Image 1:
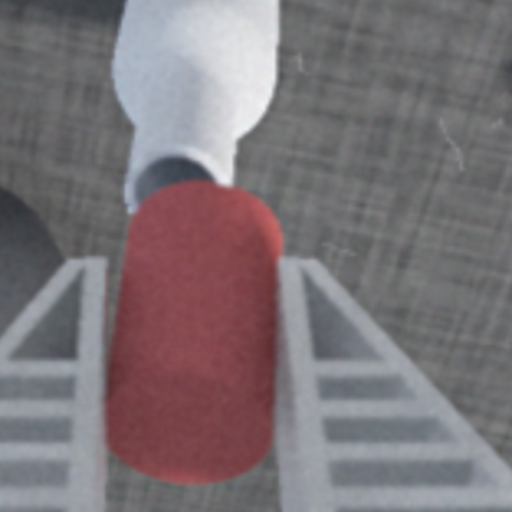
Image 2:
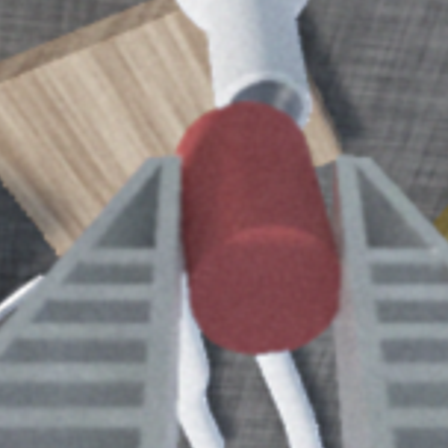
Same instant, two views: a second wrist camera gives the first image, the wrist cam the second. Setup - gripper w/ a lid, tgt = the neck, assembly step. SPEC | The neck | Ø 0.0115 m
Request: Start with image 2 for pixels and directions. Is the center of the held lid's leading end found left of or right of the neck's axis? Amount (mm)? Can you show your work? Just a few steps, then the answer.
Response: Leading end at x=242, y=160, neck at x=264, y=111
Gap along the axis ≈ 8.7 mm
Pushed straight on, it lands at x=236, y=112
Its miss has a component of 28.2 px left
Scale that way ≈ 8.27 px/mm
Offset = 28.2 / 8.27 = 3.4 mm
=> Left, 3.4 mm

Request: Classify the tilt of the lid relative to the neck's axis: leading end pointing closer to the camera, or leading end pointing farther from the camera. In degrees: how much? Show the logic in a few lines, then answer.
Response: Leading end at x=242, y=160
20 mm back along its center line: x=260, y=260
If it were straight, that would be at x=258, y=288
The difference has a component of 24.8 px closer to the camera
At about 6.57 px/mm, that's 24.8 / 6.57 = 3.8 mm
Its rear end leans asin(3.8 / 20) = 11° that way, so its leading end points farther from the camera
=> Farther, 11°
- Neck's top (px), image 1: x=177, y=194
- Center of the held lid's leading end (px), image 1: x=205, y=237
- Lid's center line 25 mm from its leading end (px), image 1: x=186, y=424
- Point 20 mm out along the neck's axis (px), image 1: x=163, y=298
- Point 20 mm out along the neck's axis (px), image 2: x=281, y=227
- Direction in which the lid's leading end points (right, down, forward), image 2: [-0.09, -0.56, 0.83]
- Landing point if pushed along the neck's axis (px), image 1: x=209, y=195

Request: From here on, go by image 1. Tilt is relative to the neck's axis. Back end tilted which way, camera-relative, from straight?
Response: Away from the camera.

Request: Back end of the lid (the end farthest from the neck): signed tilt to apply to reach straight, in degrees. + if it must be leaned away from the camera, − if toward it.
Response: -11°
